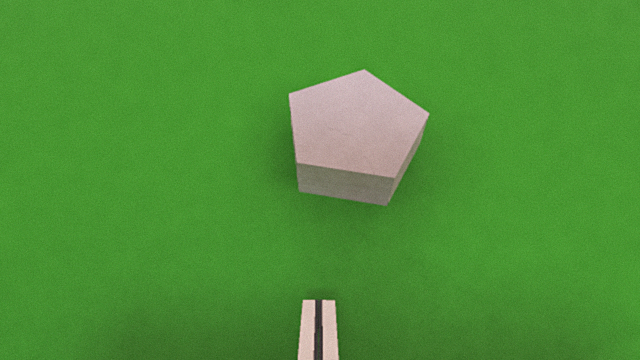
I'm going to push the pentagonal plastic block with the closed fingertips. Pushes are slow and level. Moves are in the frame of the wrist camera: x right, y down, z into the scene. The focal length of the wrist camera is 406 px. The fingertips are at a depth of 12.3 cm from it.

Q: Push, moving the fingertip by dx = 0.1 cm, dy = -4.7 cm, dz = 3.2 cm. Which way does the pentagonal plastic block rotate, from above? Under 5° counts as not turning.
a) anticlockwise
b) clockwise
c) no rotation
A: b
